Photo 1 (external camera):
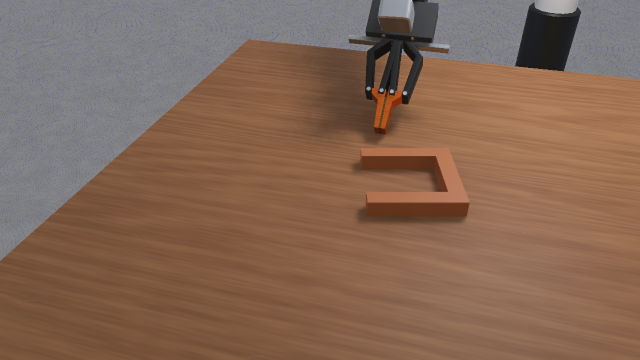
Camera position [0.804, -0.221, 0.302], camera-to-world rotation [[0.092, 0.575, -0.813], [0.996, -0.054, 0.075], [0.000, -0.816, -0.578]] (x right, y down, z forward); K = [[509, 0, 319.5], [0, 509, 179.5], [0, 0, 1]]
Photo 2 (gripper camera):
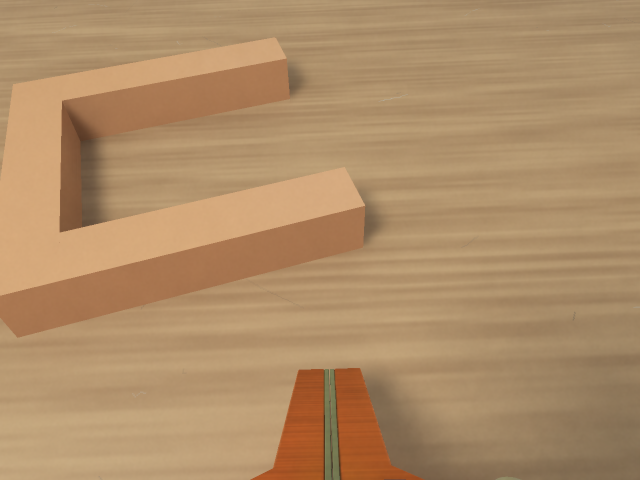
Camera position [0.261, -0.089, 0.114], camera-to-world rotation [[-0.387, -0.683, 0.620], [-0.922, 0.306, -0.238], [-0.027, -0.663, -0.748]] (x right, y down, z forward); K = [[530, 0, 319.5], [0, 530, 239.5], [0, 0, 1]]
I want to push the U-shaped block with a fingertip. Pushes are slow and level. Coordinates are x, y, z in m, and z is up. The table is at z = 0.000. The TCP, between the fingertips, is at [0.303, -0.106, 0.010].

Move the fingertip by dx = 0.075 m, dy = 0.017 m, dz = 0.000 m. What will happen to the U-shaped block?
It slides along with almost no turn.
